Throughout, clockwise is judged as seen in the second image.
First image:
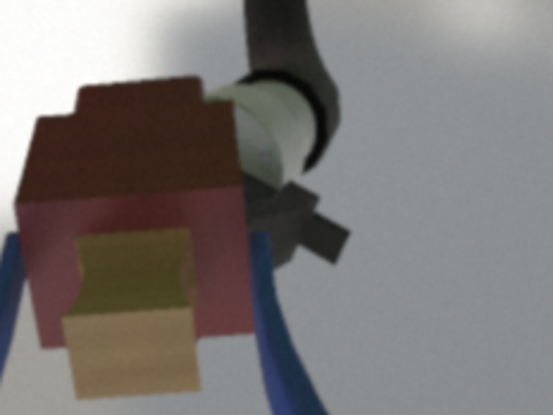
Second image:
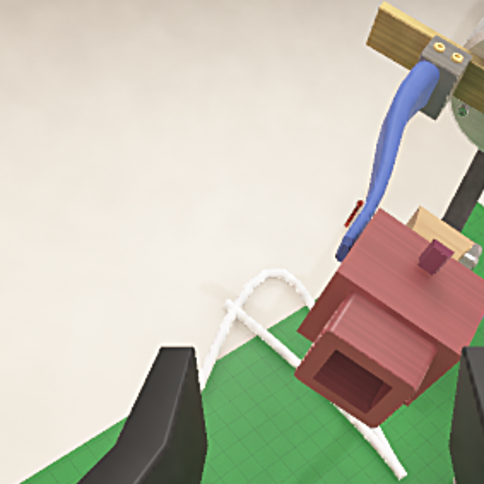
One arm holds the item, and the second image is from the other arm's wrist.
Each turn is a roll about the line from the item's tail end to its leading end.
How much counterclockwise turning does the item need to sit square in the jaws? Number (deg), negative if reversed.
5
